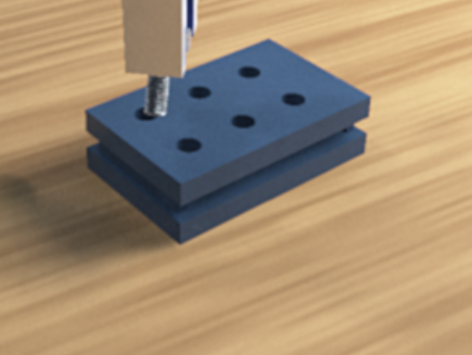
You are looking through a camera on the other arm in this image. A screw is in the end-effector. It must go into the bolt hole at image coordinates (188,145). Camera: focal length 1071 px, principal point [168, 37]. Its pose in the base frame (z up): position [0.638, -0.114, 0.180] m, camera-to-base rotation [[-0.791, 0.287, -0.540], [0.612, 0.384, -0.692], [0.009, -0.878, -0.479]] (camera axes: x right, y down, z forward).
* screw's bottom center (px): [154, 112]
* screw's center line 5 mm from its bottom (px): [156, 94]
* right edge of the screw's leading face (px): [165, 113]
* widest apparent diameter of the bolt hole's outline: 26 px
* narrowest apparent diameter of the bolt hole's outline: 15 px
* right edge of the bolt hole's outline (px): [201, 145]
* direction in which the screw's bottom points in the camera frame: [-0.11, 0.96, 0.25]
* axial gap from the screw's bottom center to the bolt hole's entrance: 0.92 cm
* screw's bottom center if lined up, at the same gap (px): [189, 115]
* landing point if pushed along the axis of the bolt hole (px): [154, 141]

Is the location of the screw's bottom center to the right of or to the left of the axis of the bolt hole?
left

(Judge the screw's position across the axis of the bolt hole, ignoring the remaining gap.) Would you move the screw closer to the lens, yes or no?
Yes

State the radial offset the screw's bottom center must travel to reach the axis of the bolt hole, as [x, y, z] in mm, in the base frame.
[-6.2, 6.7, 0.0]

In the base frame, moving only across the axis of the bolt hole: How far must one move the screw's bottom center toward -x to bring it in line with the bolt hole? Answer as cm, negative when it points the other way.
0.62

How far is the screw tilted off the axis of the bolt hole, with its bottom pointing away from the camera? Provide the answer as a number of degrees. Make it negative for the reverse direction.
-14

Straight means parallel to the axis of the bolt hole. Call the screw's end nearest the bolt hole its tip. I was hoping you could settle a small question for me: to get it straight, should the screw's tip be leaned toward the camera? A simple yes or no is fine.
No

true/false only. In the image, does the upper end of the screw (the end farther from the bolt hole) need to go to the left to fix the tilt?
true

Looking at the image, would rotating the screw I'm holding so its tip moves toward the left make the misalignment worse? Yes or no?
Yes

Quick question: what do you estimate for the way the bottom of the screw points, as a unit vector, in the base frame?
[0.23, 0.13, -0.96]

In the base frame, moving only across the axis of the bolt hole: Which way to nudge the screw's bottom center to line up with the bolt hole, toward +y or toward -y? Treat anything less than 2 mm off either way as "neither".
+y

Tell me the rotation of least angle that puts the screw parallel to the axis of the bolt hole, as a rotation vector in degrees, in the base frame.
[-8, 13, 0]
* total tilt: 15°
